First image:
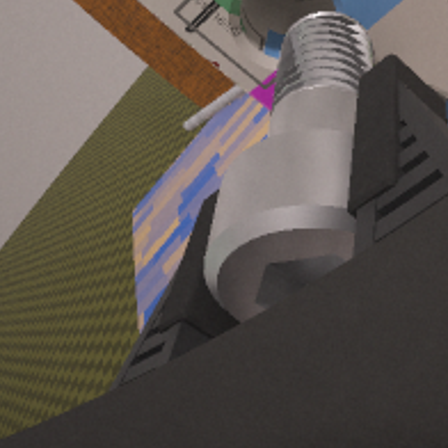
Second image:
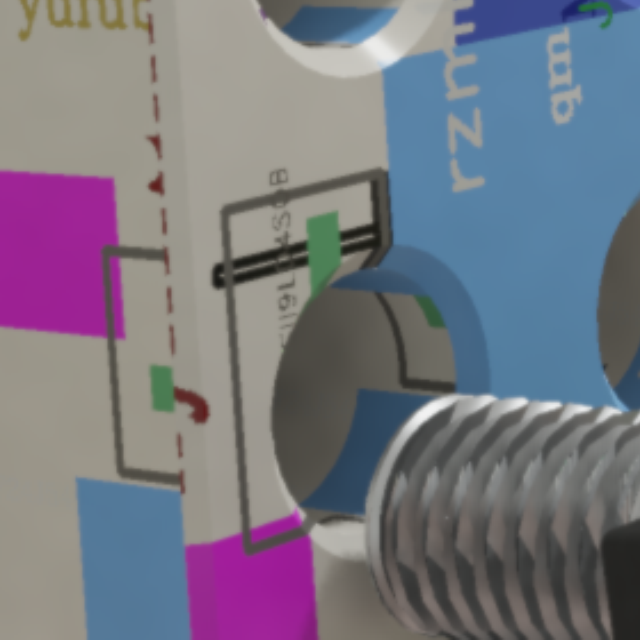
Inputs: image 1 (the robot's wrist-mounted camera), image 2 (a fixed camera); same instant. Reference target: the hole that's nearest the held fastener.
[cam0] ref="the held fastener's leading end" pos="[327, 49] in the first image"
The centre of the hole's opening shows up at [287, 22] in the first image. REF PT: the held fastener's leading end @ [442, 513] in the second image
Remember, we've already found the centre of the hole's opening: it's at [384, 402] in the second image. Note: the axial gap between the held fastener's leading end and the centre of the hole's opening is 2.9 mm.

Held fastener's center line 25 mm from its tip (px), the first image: [324, 121]
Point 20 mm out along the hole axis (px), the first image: [278, 74]
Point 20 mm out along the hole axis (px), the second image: [573, 423]
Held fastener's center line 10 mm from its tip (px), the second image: [535, 525]
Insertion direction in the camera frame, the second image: [-0.83, 0.02, 0.56]
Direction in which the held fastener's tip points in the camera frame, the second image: [-0.83, 0.02, 0.56]
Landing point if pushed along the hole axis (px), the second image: [415, 509]
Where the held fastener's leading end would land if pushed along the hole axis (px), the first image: [328, 42]
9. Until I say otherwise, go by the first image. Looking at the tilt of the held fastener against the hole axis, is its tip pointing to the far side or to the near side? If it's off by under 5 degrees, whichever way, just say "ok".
ok
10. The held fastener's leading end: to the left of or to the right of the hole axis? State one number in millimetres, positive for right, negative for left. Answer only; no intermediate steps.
9
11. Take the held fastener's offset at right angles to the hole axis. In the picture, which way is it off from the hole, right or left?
right
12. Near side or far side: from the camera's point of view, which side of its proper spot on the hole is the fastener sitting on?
Far side
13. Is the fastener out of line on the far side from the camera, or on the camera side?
On the far side from the camera, 4 mm.
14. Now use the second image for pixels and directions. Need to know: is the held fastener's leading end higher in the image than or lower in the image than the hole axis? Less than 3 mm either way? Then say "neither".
Lower
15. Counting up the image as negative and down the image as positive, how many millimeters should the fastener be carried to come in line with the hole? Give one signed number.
-8 mm
